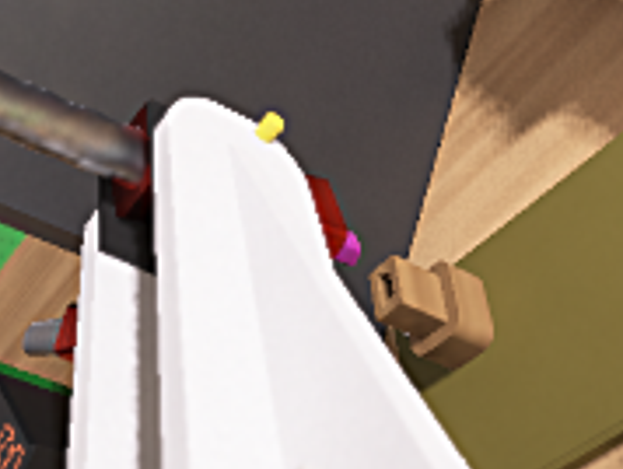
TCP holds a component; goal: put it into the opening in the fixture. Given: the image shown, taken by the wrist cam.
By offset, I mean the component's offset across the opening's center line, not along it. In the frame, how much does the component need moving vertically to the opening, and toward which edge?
3 mm, toward the bottom edge
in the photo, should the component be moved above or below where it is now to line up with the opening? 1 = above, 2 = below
2
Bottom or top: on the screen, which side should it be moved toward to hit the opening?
bottom
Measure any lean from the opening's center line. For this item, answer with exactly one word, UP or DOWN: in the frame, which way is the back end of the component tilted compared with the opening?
DOWN
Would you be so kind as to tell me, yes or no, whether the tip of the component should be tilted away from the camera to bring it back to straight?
No
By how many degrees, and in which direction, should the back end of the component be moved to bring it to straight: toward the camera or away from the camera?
5°, away from the camera
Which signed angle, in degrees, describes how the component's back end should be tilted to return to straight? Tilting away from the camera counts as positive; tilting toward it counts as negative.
+5°
